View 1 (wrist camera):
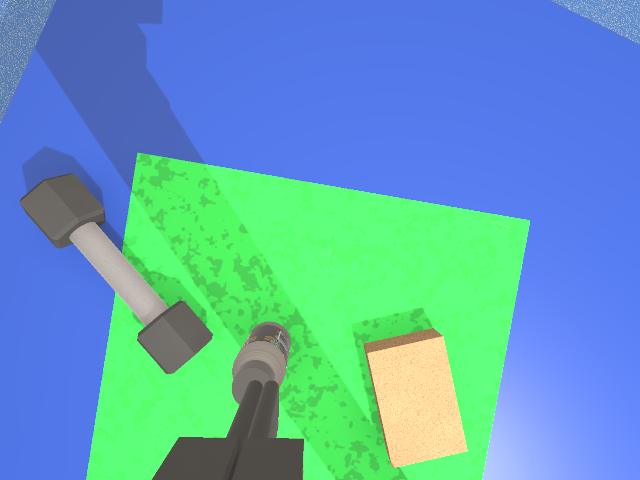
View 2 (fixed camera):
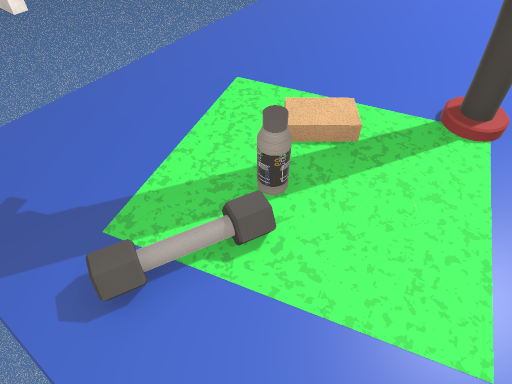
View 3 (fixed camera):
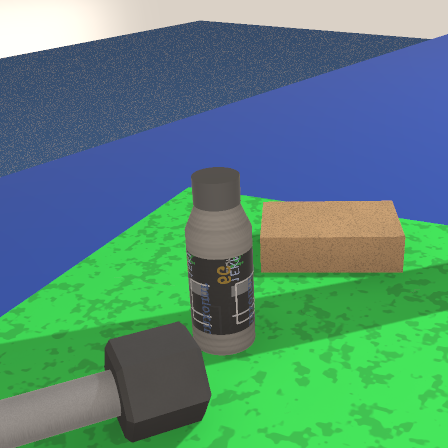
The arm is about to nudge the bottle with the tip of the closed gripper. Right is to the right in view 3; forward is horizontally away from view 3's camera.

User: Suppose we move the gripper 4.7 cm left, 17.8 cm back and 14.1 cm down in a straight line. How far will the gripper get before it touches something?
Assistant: All the way
